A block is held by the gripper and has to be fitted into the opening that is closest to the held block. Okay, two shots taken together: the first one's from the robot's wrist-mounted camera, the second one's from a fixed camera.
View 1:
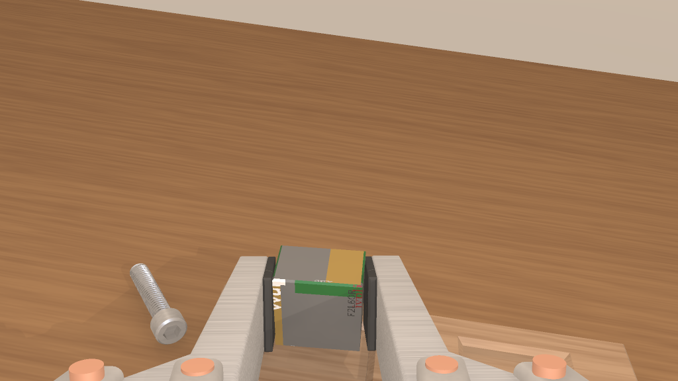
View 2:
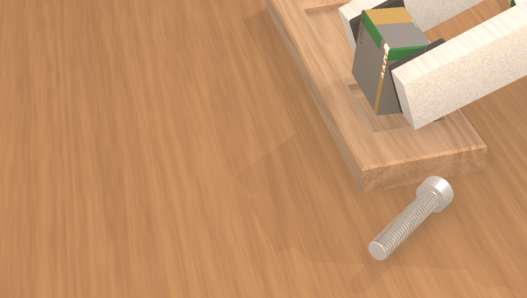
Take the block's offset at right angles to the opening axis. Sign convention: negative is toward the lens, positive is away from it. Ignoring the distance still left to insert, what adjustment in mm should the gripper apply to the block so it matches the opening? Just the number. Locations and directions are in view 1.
-2

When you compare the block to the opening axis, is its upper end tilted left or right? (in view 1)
Left

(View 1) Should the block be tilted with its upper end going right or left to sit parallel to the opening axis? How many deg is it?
Right, 4°

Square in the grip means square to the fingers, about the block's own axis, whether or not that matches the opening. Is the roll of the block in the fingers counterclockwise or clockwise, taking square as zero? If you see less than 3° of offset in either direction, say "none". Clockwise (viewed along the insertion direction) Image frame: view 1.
Clockwise

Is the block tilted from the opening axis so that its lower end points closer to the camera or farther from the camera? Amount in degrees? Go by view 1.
Farther, 6°

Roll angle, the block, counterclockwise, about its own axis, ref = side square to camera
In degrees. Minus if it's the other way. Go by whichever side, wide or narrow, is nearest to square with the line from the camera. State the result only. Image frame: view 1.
-7
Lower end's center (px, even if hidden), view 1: (320, 329)
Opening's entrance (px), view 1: (318, 342)
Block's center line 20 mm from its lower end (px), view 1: (320, 264)
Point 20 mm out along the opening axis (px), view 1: (325, 271)
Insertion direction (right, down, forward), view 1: [-0.10, 0.87, 0.48]
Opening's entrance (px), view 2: (391, 98)
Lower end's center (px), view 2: (384, 92)
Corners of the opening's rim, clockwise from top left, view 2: (347, 80), (405, 70), (438, 117), (375, 128)
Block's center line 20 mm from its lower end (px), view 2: (397, 27)
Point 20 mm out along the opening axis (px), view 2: (393, 31)
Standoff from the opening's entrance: 2 mm
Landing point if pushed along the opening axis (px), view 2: (384, 99)
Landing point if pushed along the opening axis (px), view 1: (319, 336)

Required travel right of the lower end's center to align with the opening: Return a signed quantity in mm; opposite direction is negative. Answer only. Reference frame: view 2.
+2

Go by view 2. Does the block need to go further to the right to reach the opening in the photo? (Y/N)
Y
